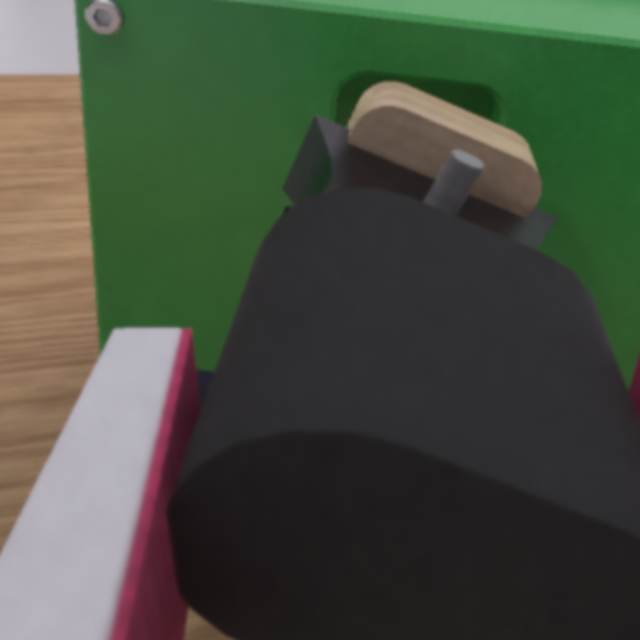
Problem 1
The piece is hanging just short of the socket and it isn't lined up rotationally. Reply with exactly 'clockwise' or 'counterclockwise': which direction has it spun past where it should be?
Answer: clockwise
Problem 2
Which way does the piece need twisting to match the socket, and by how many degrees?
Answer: Counterclockwise, 16.7°
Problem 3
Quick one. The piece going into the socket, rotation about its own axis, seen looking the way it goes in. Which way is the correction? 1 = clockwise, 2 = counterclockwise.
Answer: 2
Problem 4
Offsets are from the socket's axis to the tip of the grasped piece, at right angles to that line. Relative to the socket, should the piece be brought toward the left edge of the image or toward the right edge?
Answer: It should be brought toward the left edge.
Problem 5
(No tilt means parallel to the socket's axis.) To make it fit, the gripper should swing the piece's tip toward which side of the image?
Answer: Left
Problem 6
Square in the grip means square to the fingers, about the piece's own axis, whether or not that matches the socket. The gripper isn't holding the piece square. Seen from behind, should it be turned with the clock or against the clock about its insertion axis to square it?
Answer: It should be turned against the clock.
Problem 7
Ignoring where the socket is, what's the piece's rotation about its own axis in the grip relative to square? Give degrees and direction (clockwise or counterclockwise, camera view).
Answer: 22.3° clockwise
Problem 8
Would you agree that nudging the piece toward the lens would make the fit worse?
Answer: Yes
